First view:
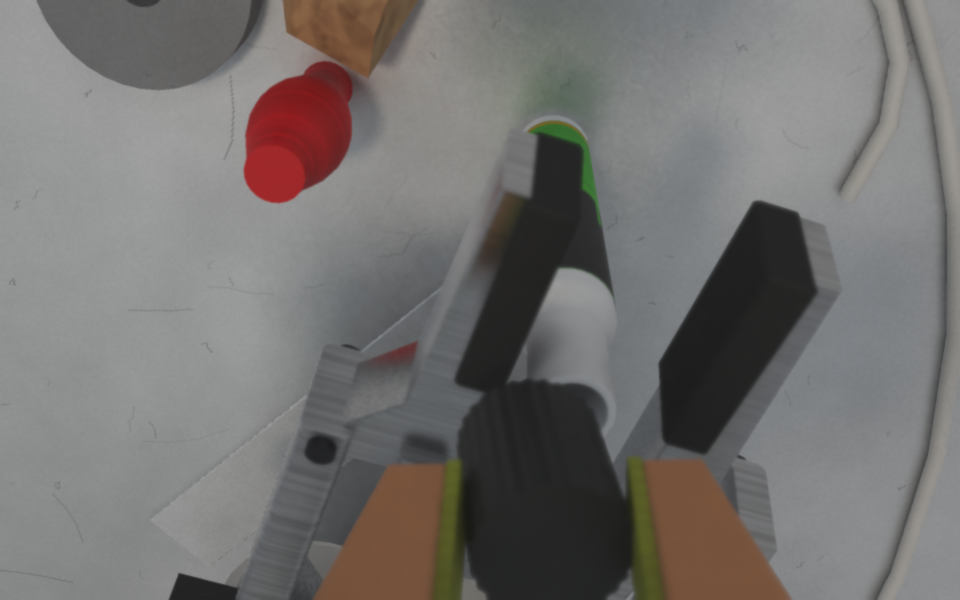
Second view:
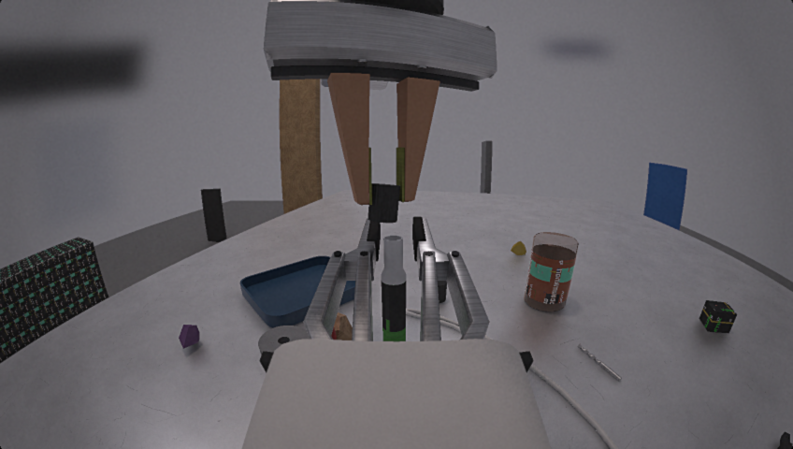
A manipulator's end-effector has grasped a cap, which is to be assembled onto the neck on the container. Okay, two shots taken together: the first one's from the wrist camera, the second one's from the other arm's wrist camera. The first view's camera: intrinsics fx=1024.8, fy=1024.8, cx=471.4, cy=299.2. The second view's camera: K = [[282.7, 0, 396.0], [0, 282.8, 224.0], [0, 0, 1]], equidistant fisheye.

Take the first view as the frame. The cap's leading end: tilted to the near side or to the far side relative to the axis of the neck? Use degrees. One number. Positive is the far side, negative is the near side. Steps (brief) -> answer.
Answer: Leading end at (528, 441)
20 mm back along its center line: (550, 542)
If it were straight, that would be at (529, 550)
The difference has a component of 6.5 px to the near side
At about 7.2 px/mm, that's 6.5 / 7.2 = 0.9 mm
Its rear end leans asin(0.9 / 20) = 3° that way, so its leading end points to the far side
Final answer: 3
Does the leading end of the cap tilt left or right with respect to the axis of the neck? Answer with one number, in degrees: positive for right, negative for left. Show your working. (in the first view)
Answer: Leading end at (528, 441)
20 mm back along its center line: (550, 542)
If it were straight, that would be at (529, 550)
The difference has a component of 21.9 px right
At about 9.33 px/mm, that's 21.9 / 9.33 = 2.3 mm
Its rear end leans asin(2.3 / 20) = 7° that way, so its leading end points left
Final answer: -7
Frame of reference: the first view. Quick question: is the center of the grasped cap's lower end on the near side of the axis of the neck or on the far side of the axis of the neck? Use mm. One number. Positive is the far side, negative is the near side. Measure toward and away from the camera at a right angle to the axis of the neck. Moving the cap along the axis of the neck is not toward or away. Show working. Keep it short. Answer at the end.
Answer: The first view: leading end at (528, 441), neck at (571, 413)
The second view: leading end at (382, 220), neck at (393, 238)
Let g be the gap along the axis, d the offset away from the first view's camera, and s the offset to the right in the first view
s ≈ -5.7 mm
In the first view it looks 3.1 mm out along the axis: 0.56 g + 0.83 d + 0.03 s = 3.1
In the second view it looks 10.8 mm out along the axis: 0.95 g - 0.28 d + 0.1 s = 10.8
Solving: g = 11.0 mm, d = -3.4 mm
Final answer: -3.4
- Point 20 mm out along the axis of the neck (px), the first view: (578, 509)
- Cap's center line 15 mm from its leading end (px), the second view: (384, 195)
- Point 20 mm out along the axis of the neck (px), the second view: (393, 206)
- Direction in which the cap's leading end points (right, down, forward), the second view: [-0.09, 0.98, 0.17]
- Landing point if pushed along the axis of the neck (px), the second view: (382, 237)
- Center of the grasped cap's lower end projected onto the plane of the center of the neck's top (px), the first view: (528, 393)
